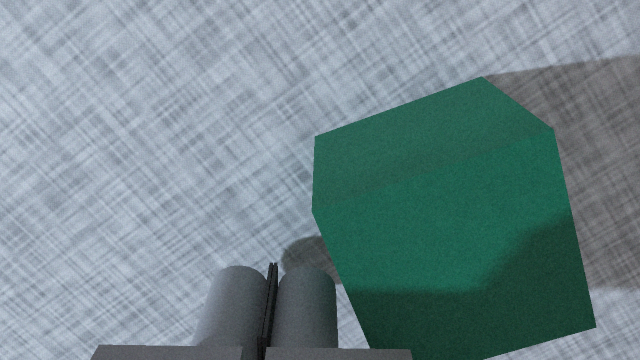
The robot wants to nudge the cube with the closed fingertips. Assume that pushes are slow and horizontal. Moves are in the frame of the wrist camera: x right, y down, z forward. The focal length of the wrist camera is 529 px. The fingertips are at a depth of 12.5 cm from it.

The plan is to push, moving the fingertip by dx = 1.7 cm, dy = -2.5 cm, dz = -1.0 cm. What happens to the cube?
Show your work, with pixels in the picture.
The push goes from [274, 286] to [348, 182].
In the picture, it goes mostly up.
The center of mass is at [437, 219]. Projected to the push's height, it's at [428, 198].
The push's line passes left of the center of mass.
Pushing up, left of the center of mass, turns it clockwise.
Answer: It slides, and turns clockwise by about 20° (seen from above).
